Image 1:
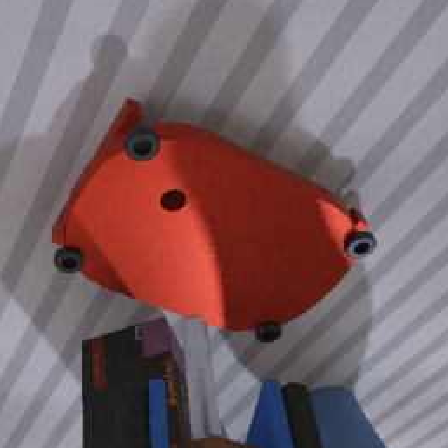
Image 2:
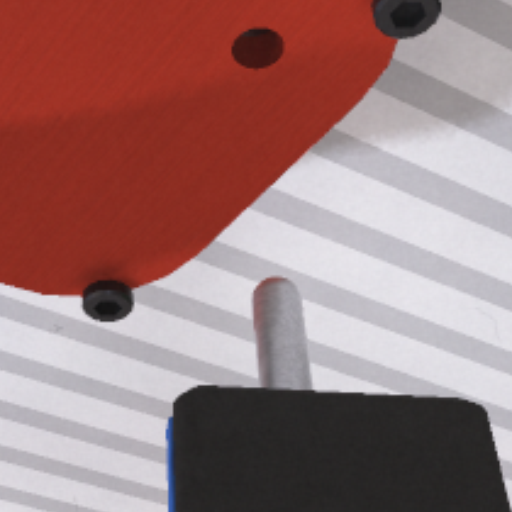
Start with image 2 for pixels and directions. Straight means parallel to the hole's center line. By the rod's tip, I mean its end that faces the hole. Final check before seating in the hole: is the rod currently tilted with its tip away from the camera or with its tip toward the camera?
It is tilted with its tip 3° away from the camera.
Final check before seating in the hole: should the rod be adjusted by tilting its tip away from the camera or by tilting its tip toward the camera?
It should be adjusted by tilting its tip 3° toward the camera.
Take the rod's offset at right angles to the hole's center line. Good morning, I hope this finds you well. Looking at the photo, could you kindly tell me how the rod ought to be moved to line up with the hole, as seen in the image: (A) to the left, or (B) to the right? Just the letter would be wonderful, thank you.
B
